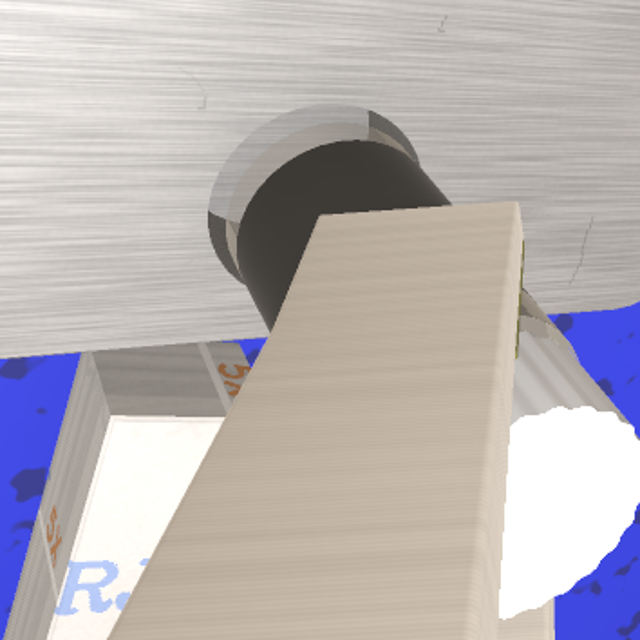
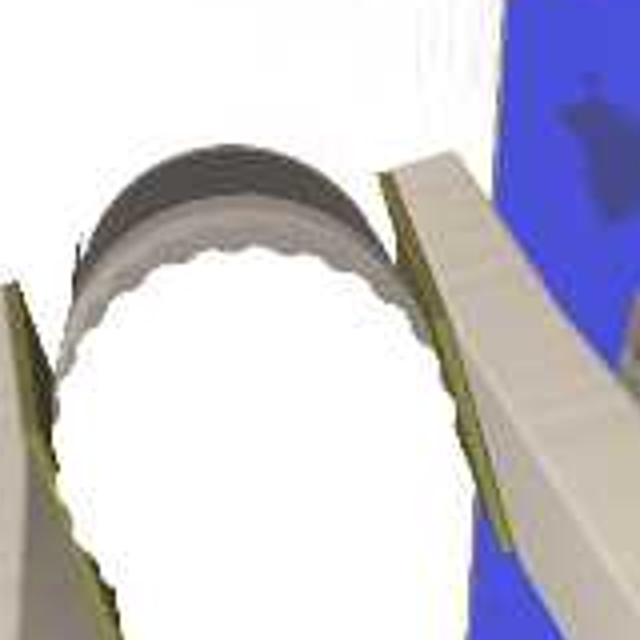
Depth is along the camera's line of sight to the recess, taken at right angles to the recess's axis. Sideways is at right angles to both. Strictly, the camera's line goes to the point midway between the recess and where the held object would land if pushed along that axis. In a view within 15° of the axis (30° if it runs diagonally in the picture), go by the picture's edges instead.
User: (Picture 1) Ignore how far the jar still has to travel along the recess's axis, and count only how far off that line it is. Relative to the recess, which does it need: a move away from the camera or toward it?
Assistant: away
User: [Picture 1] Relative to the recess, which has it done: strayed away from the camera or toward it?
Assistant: toward
